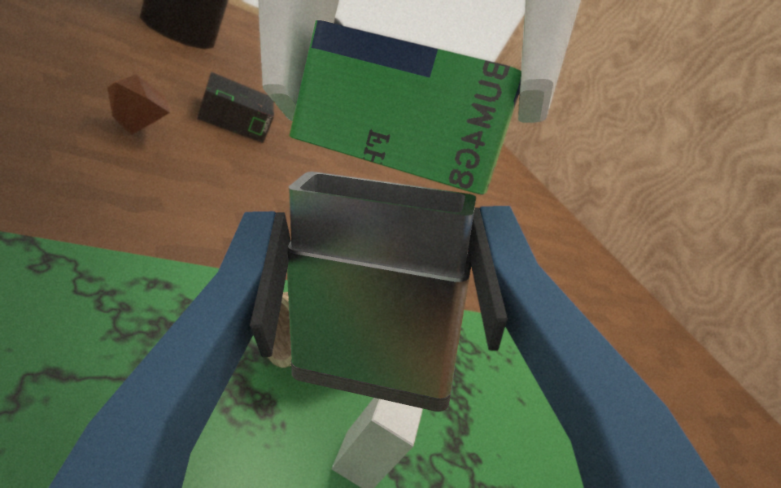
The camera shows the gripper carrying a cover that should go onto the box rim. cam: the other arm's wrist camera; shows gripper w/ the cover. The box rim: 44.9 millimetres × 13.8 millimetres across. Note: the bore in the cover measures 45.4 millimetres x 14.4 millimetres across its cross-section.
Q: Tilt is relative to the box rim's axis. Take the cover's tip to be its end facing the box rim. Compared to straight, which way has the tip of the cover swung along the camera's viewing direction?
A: Toward the camera
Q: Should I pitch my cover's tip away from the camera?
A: Yes.
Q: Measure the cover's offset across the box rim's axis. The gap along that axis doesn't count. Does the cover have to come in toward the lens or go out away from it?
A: in
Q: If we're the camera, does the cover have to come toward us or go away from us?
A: toward us
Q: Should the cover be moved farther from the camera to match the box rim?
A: No
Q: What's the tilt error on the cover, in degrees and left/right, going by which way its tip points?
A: 12° left
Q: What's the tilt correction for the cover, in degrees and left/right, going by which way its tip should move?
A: 12° right
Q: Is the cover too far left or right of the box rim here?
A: right
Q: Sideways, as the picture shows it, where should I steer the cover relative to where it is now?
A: Further left
